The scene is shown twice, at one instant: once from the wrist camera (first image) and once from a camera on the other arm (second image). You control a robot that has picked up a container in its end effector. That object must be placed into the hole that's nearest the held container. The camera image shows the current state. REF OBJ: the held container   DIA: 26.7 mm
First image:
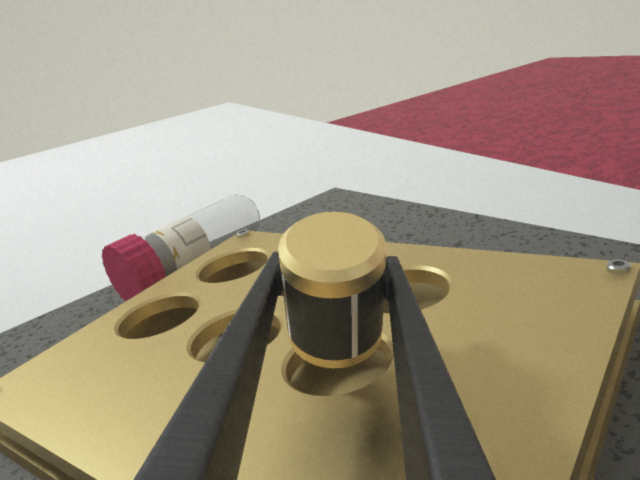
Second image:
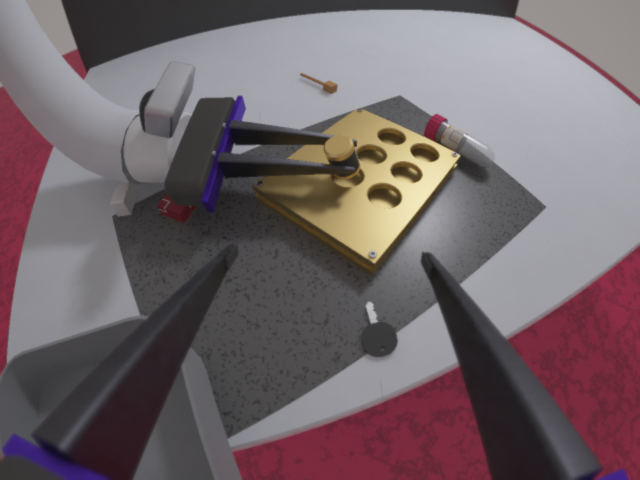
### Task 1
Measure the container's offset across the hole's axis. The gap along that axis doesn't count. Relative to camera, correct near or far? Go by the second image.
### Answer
Far

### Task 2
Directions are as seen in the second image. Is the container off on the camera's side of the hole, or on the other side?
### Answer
the camera's side

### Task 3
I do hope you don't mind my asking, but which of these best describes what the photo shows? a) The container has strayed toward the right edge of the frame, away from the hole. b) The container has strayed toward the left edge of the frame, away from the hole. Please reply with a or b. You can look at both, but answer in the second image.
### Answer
b

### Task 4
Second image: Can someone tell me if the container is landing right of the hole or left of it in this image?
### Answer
It's landing left of it.

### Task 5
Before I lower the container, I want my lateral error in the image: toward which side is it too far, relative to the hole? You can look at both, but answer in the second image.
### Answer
The left.

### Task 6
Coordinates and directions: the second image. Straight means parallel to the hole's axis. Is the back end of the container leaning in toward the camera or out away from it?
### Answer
toward

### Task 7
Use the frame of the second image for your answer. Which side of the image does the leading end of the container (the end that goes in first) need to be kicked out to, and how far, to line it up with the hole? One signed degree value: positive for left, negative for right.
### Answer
16.2°

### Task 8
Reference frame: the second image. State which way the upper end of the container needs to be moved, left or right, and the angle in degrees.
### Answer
Right, 16.2 degrees
